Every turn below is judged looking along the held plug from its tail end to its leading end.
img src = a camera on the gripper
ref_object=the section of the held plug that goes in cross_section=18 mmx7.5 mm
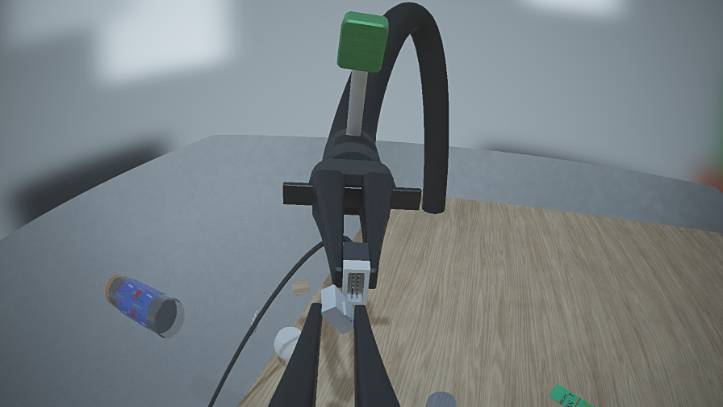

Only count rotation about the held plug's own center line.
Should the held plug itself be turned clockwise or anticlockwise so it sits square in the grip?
Clockwise
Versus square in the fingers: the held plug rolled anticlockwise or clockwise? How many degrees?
Anticlockwise, 32°
